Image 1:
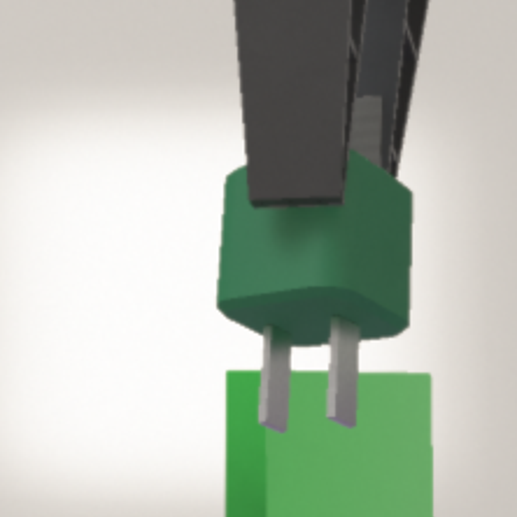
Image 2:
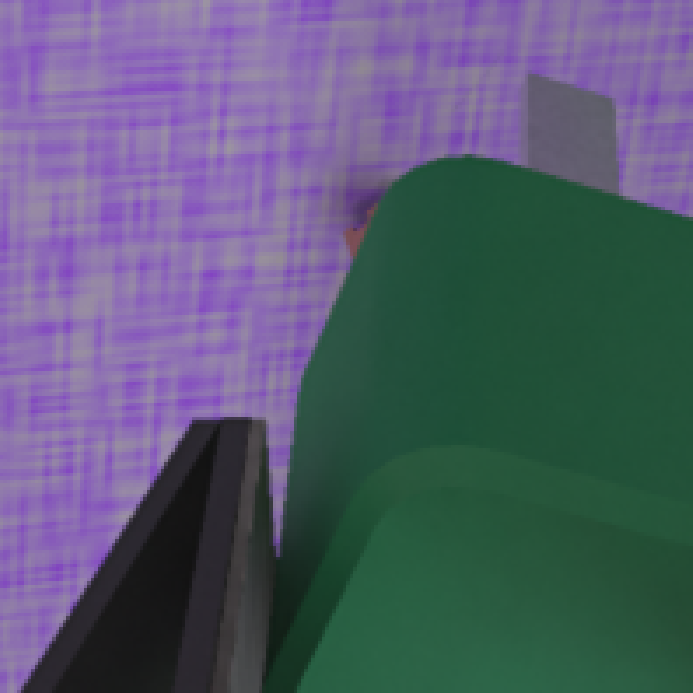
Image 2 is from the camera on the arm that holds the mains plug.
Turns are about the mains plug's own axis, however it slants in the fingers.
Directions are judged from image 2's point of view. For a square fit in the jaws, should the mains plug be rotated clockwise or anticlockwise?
anticlockwise
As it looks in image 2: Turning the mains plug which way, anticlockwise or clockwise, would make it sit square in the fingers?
anticlockwise
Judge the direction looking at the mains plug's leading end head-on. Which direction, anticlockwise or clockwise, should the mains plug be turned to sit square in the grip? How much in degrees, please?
20.7 degrees clockwise
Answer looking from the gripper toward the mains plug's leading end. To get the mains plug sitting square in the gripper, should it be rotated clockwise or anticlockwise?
anticlockwise
